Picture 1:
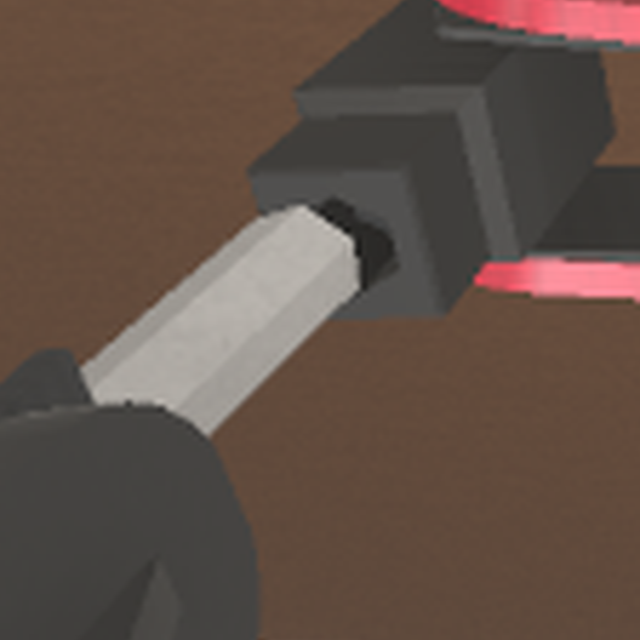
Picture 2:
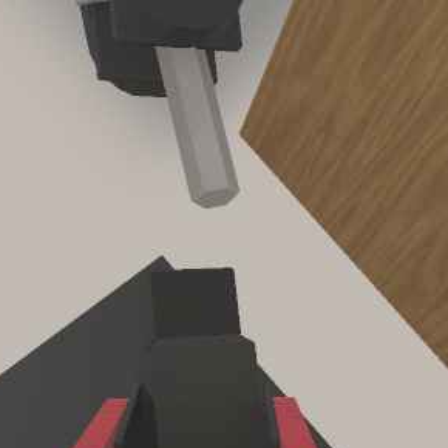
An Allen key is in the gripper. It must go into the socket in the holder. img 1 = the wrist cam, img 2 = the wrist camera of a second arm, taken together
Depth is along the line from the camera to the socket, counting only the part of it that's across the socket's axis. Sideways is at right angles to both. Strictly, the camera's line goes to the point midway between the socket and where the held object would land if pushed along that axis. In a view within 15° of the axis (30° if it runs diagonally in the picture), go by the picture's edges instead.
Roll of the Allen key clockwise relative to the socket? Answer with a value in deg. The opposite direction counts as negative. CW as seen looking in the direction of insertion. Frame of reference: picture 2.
12
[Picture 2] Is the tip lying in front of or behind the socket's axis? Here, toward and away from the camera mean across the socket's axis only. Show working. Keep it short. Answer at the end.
Picture 2: tip at (216, 198), socket at (184, 278)
Picture 1: tip at (312, 249), socket at (345, 246)
Let g be the gap along the axis, d the offset away from picture 2's camera, and s the offset to the right in picture 2
s ≈ 6.1 mm
In picture 2 it looks 11.4 mm out along the axis: 0.97 g - 0.24 d + 0.01 s = 11.4
In picture 1 it looks -1.4 mm across the axis (right is positive): -0.83 d - 0.56 s = -1.4
Solving: g = 11.1 mm, d = -2.4 mm
Answer: in front
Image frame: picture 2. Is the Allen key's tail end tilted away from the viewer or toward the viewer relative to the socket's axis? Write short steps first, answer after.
Tip at (216, 198)
20 mm back along its center line: (188, 83)
If it were straight, that would be at (202, 73)
The difference has a component of 7.2 px away from the viewer
At about 2.89 px/mm, that's 7.2 / 2.89 = 2.5 mm
Its tail end leans asin(2.5 / 20) = 7° that way, so its tip points toward the viewer
Answer: away
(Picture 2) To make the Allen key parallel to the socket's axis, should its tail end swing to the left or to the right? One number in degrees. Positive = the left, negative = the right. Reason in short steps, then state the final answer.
Tip at (216, 198)
20 mm back along its center line: (188, 83)
If it were straight, that would be at (202, 73)
The difference has a component of 14.6 px to the left
At about 6.46 px/mm, that's 14.6 / 6.46 = 2.3 mm
Its tail end leans asin(2.3 / 20) = 7° that way, so its tip points to the right
Answer: -7
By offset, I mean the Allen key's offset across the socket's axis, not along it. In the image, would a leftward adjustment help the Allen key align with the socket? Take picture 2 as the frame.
Yes
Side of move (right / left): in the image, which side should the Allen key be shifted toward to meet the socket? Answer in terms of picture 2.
Left
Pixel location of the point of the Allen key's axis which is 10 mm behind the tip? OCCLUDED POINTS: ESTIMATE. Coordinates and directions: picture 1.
(219, 334)
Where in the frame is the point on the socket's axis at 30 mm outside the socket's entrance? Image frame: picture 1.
(123, 481)
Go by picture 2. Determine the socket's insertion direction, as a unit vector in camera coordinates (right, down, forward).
[0.11, 0.99, -0.12]
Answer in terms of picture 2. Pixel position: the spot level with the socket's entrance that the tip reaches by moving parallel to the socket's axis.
(224, 270)
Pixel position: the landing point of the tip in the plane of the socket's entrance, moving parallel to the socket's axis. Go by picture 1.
(381, 179)
